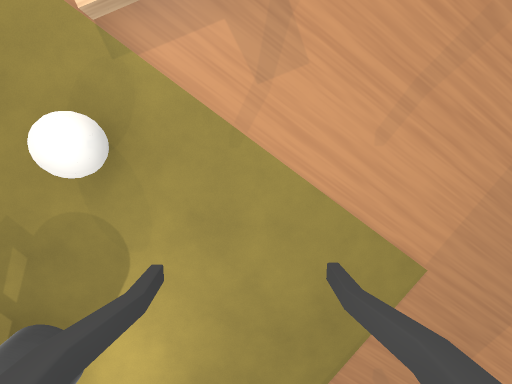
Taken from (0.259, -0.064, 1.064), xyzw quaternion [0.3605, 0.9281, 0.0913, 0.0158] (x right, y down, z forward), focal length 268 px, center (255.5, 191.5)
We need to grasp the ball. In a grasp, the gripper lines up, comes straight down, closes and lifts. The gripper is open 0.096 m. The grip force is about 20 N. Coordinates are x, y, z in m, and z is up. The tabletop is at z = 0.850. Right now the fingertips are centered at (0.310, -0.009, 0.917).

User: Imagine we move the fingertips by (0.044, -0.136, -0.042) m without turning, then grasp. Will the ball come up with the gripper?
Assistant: Yes.

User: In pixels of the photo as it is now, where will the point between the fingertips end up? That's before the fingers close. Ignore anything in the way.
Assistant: (61, 148)

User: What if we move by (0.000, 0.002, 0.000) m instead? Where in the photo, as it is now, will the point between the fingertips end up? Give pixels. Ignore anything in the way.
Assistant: (248, 274)

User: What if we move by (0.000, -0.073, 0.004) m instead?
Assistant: (153, 182)

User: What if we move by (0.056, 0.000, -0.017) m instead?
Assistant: (184, 314)
